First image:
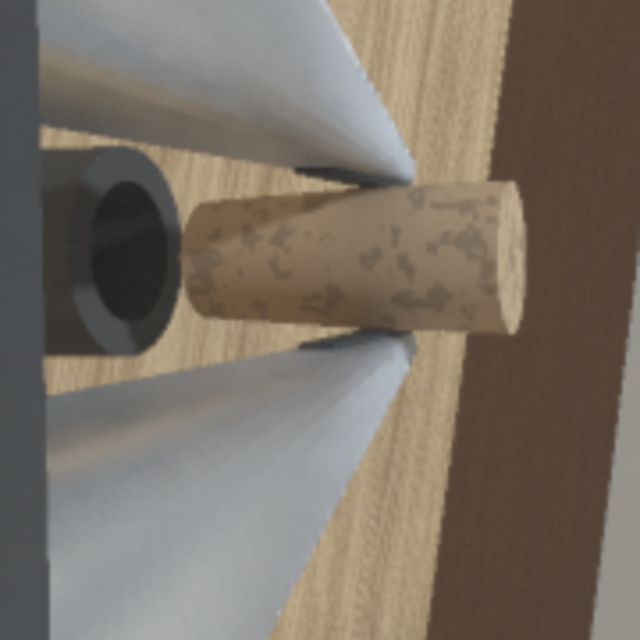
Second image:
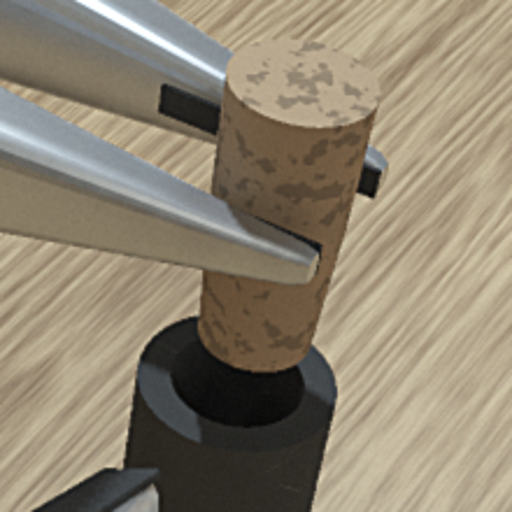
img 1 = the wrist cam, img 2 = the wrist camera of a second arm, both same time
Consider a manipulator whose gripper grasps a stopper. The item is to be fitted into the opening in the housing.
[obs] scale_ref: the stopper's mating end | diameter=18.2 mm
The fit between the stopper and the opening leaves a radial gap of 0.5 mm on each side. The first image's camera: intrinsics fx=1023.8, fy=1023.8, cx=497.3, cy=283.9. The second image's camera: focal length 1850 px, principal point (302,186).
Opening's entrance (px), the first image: (131,252)
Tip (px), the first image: (209,259)
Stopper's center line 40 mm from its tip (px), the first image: (501,257)
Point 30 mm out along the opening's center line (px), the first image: (342,249)
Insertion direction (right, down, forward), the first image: [-0.98, 0.00, 0.19]
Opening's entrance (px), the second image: (237,379)
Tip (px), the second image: (255,332)
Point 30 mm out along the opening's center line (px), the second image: (269,212)
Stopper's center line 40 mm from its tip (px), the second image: (301,91)
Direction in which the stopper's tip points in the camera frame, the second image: [-0.16, 0.79, 0.59]
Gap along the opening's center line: 10.6 mm
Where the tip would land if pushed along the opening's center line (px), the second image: (244,388)
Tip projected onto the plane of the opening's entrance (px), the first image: (137,260)
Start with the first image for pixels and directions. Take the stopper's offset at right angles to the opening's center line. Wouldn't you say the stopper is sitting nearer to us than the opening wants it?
No
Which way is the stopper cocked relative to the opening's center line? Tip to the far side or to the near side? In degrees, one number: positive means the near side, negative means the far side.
0
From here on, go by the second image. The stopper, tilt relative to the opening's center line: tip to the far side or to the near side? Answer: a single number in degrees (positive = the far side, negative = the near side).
0
